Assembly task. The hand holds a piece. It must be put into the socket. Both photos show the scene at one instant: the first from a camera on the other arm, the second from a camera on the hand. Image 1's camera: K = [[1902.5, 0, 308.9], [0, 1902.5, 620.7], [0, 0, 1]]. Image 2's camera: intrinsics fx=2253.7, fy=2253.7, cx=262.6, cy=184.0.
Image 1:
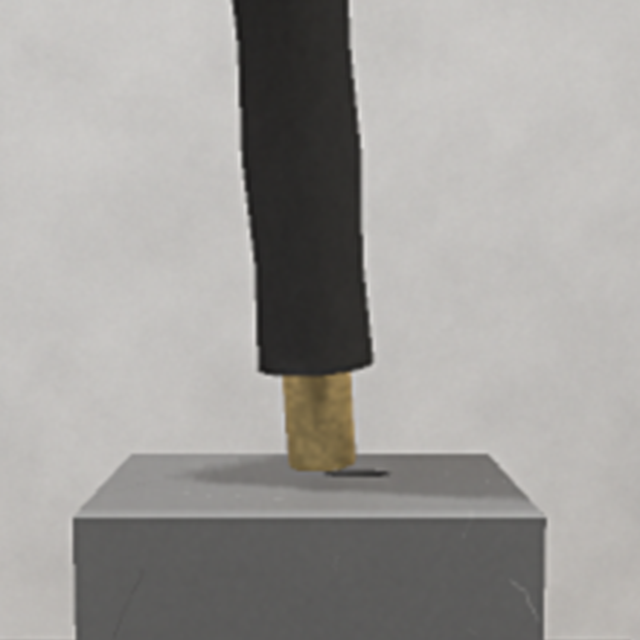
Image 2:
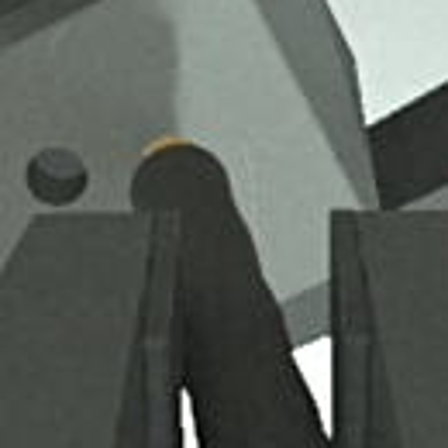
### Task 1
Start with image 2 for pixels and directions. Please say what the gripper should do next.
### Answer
Tilt the piece's tail end 8° to the left, pivoting on its leading end. Shift the piece 7.9 mm to the left and 3.1 mm further from the camera. Then slide it straight in.

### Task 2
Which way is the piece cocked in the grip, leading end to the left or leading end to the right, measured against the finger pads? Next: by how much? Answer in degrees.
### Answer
Left, 8°
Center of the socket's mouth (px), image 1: (356, 473)
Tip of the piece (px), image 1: (322, 464)
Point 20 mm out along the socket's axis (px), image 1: (358, 156)
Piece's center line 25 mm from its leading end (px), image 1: (292, 33)
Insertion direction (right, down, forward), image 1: [0.00, 0.98, 0.19]
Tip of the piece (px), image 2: (170, 162)
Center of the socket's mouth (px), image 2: (56, 176)
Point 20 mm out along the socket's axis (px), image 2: (31, 281)
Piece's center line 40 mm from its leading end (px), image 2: (250, 403)
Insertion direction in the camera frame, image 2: [-0.01, -0.34, 0.94]
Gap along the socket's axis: 1.5 mm
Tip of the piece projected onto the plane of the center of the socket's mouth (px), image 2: (171, 155)
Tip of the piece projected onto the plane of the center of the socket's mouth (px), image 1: (322, 488)
